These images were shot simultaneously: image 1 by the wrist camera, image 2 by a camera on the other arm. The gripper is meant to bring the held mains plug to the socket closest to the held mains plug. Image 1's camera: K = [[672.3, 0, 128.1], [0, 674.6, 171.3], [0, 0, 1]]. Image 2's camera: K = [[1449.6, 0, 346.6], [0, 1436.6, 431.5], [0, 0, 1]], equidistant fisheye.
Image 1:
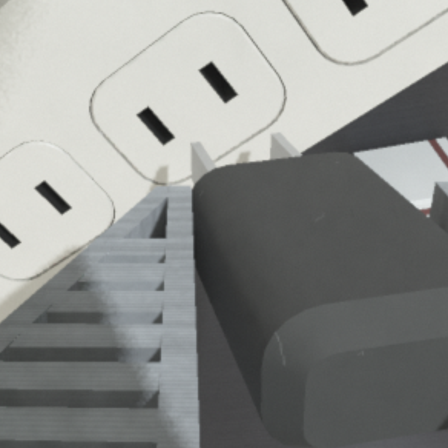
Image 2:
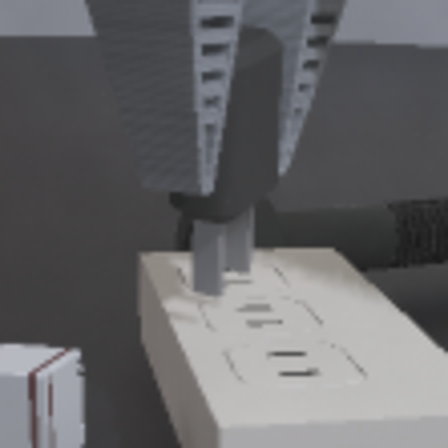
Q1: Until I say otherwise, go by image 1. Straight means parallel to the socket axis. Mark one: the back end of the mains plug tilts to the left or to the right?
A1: right
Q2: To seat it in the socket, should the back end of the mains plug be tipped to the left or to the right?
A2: left
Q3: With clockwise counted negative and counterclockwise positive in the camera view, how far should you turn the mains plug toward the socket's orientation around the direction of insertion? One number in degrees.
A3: +36°
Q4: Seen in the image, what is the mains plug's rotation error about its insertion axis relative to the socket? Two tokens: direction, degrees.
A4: clockwise 36
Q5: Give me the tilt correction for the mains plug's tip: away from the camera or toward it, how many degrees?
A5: Toward the camera, 5°
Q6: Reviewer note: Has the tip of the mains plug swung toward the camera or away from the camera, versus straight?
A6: The tip has swung 5° away from the camera.
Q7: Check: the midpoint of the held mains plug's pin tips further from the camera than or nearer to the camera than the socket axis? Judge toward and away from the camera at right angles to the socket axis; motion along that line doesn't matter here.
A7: further
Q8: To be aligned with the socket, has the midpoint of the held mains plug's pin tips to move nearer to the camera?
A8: yes
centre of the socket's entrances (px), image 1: (186,104)
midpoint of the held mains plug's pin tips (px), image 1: (234,155)
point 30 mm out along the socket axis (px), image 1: (194,208)
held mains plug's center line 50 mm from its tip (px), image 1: (393,367)
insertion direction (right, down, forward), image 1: [0.04, -0.52, 0.86]
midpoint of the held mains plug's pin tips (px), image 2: (221,283)
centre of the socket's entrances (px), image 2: (259,315)
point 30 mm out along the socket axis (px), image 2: (260,175)
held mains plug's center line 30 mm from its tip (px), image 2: (225,147)
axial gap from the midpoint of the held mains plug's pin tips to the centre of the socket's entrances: 8.1 mm
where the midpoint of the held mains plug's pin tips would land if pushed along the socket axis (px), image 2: (221,320)
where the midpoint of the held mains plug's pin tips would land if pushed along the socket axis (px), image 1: (230,131)
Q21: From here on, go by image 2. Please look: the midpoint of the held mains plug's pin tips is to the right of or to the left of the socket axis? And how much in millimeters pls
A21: left, 7.8 mm
